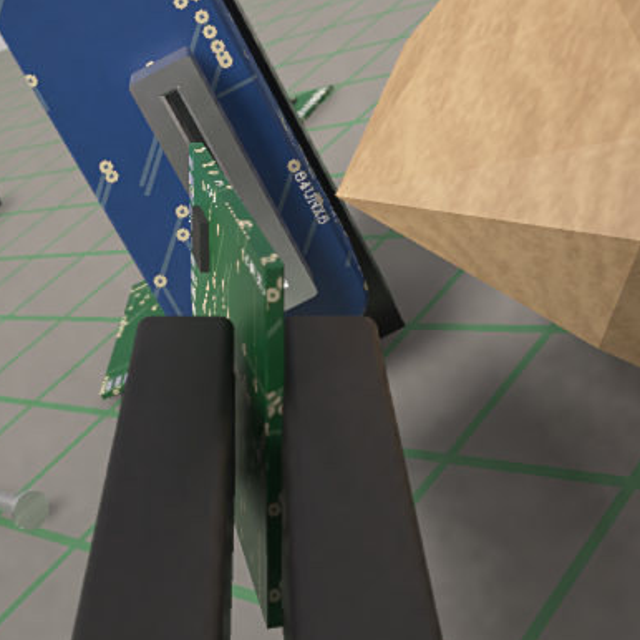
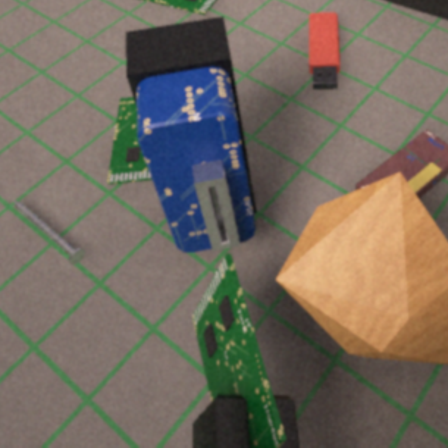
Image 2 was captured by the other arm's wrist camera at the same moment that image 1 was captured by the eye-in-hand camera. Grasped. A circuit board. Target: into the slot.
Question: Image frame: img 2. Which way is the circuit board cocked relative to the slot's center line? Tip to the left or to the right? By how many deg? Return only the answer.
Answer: 7° left
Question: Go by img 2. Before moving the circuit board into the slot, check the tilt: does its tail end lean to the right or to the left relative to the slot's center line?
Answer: Right
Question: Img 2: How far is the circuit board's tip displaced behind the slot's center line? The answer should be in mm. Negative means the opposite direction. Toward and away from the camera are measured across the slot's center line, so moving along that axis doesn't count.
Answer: 0.6
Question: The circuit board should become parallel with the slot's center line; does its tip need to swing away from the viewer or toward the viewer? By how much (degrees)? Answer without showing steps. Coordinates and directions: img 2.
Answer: 1° toward
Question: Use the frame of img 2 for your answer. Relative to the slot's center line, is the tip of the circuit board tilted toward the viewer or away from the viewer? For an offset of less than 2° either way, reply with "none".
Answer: none
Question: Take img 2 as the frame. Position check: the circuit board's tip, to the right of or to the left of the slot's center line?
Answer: Left
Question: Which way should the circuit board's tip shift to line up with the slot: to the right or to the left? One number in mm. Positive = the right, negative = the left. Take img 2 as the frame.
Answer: 4.9
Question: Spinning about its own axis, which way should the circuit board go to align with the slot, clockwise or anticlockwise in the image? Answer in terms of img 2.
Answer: It should go anticlockwise.
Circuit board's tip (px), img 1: [197, 270]
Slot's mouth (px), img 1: [225, 193]
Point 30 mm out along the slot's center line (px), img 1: [235, 271]
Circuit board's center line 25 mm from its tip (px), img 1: [228, 342]
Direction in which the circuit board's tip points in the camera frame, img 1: [-0.17, -0.19, 0.97]
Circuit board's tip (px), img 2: [210, 285]
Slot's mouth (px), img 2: [218, 216]
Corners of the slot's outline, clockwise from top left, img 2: [208, 188], [214, 187], [228, 242], [222, 243]
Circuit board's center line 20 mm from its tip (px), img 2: [227, 349]
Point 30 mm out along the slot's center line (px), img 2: [230, 303]
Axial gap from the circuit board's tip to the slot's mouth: 23.0 mm
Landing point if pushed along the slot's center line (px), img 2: [203, 220]
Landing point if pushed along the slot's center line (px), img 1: [194, 210]
